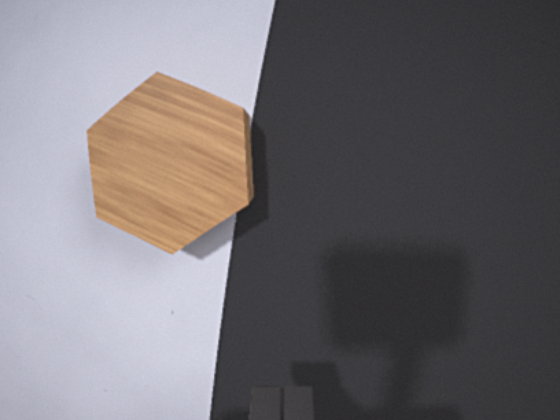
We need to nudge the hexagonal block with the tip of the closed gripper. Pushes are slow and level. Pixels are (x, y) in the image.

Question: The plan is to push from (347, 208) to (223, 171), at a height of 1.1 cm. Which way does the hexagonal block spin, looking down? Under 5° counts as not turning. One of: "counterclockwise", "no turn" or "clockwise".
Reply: no turn
